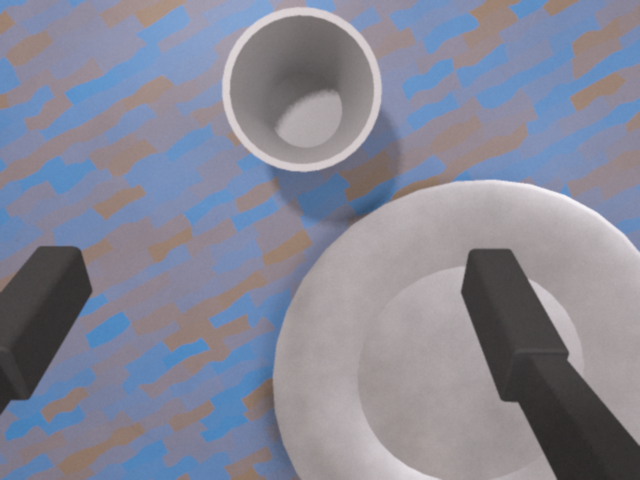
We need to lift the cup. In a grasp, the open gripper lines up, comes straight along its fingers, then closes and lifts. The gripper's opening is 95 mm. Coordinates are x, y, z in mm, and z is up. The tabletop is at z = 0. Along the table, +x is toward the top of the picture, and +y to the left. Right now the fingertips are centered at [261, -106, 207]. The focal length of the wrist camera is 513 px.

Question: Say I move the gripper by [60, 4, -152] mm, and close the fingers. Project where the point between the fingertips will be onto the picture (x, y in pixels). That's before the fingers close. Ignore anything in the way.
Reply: [289, 104]

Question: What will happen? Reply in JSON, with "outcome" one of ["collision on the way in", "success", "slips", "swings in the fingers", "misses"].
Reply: {"outcome": "success"}

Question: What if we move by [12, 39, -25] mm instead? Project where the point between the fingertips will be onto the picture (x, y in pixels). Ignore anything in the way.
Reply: [150, 215]

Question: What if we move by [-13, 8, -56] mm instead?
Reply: [266, 276]
